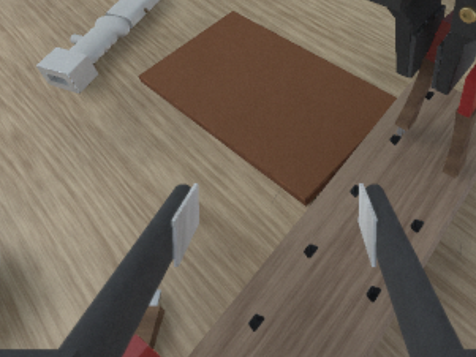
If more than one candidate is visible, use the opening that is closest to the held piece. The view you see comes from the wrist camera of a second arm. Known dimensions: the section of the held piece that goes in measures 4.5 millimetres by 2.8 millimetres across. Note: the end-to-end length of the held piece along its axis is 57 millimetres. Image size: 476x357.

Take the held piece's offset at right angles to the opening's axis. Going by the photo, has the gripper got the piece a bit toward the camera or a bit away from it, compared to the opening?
A bit away from the camera, 3 mm.
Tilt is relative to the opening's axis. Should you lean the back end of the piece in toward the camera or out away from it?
toward
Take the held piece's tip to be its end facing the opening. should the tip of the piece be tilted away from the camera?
yes
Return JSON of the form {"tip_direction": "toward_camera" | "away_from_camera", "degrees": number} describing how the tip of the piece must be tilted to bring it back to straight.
{"tip_direction": "away_from_camera", "degrees": 5.2}
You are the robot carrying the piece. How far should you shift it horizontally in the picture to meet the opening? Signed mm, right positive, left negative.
-2 mm
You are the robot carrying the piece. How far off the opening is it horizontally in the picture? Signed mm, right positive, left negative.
+2 mm
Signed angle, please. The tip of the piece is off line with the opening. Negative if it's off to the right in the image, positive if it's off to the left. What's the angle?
13.2°
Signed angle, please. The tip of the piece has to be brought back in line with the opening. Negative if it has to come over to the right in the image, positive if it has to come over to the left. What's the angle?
-13.2°
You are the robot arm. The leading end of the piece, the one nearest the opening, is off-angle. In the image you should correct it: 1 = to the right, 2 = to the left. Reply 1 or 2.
1
